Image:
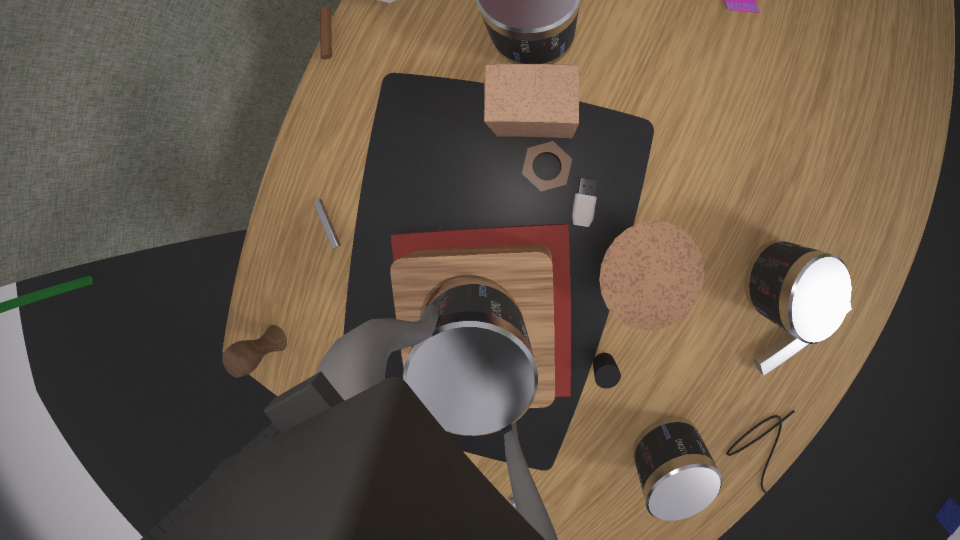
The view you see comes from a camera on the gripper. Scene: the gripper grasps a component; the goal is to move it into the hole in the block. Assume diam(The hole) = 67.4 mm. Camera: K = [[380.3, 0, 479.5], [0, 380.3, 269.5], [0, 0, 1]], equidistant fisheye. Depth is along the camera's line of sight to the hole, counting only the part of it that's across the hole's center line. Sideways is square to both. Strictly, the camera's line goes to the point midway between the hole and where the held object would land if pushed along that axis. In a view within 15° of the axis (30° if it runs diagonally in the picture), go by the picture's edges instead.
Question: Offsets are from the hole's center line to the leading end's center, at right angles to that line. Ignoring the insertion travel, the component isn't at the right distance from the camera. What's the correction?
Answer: Move it farther from the camera.
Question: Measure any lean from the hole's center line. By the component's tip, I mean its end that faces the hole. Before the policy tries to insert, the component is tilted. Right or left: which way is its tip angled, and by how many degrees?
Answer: Left, 9 degrees
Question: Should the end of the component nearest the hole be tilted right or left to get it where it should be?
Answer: right
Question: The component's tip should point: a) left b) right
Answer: b
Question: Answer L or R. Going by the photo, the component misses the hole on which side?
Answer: R
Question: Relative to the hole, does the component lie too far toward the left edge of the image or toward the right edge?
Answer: It lies too far toward the right edge.
